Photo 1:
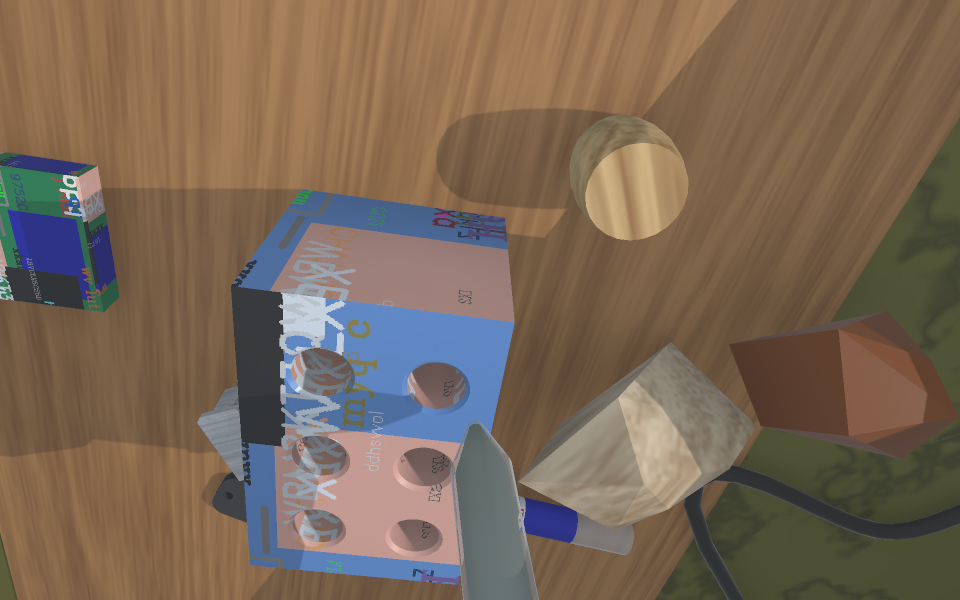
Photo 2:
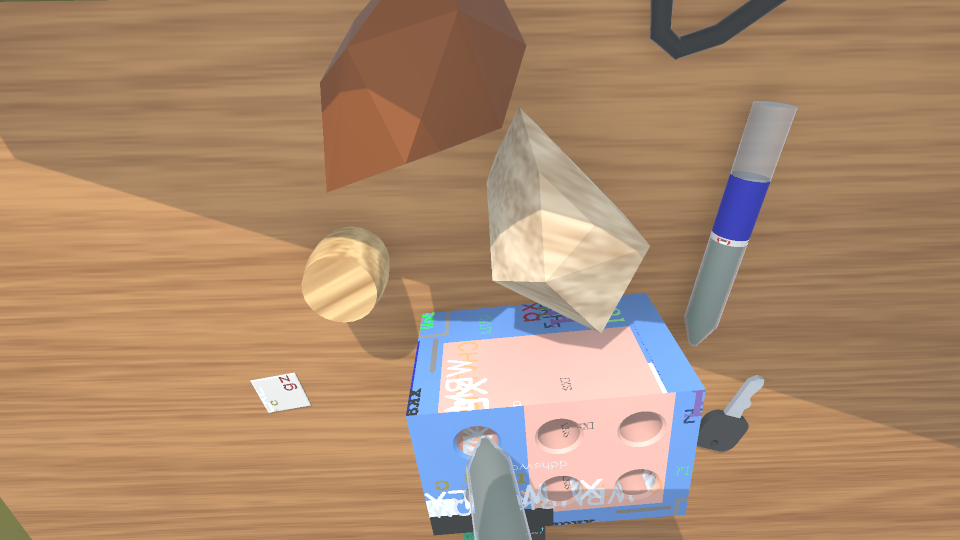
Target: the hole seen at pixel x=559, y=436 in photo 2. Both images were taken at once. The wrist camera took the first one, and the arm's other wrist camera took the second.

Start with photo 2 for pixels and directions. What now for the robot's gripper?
Swing the gripped test tube's tail end 7.0 degrees to the left and 8.0 degrees away from the viewer, pivoting on its tip. Move the gripped test tube 23.0 mm to the right and 10.1 mm away from the viewer. Then push it straight in.

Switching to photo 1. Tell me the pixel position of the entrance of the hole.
(424, 470)

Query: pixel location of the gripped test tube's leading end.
(474, 425)

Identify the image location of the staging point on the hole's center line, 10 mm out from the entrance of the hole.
(420, 502)

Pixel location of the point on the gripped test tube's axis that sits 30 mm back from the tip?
(493, 554)

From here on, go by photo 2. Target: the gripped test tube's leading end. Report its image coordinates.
(483, 439)

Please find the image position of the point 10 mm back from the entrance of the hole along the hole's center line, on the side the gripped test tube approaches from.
(564, 462)

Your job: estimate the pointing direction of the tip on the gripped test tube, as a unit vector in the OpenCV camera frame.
[-0.13, -0.34, 0.93]

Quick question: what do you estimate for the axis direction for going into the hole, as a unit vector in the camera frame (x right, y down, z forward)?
[-0.03, -0.48, 0.88]

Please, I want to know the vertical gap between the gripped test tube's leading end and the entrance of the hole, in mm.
7.2 mm

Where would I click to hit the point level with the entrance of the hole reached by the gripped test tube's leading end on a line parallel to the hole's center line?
(483, 421)

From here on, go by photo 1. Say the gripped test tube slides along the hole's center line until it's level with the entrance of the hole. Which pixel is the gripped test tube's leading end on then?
(475, 403)
